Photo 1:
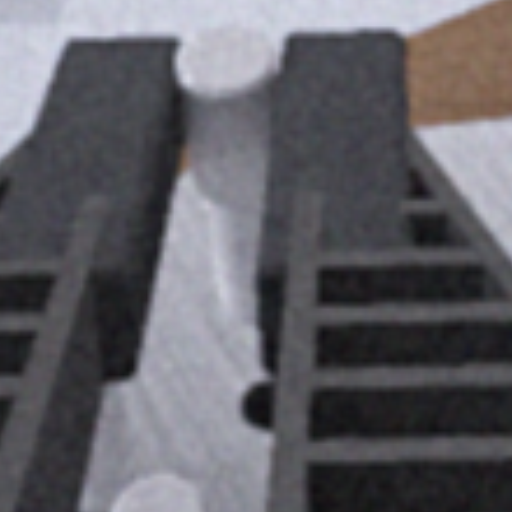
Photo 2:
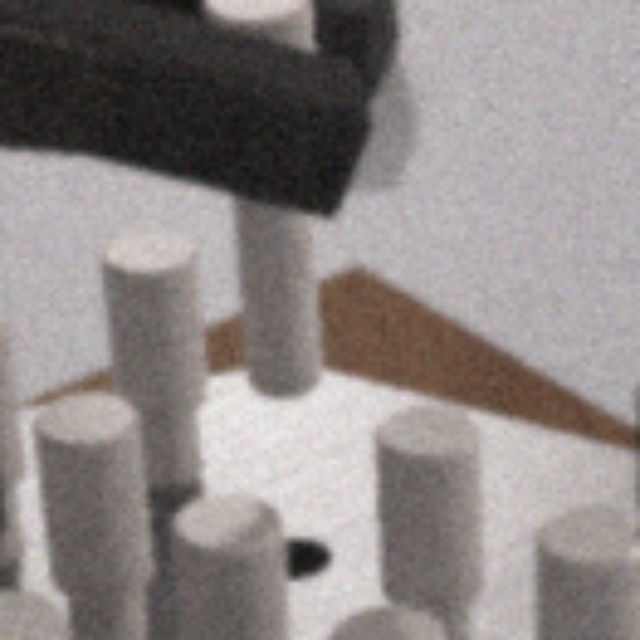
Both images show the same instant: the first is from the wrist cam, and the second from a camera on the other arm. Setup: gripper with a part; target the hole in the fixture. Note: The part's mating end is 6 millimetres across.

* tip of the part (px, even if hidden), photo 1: (253, 303)
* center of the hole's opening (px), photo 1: (270, 405)
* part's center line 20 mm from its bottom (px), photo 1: (238, 163)
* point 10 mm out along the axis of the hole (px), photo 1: (264, 345)
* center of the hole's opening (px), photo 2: (294, 558)
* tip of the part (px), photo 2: (285, 384)
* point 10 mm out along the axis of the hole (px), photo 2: (288, 456)
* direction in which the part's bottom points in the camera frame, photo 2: [0.03, 0.82, 0.57]
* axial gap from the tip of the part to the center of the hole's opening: 16.5 mm
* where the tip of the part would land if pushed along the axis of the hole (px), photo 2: (296, 554)
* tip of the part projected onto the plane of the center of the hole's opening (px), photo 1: (265, 403)
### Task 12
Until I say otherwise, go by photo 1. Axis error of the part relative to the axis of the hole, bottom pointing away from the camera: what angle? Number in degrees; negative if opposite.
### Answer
1
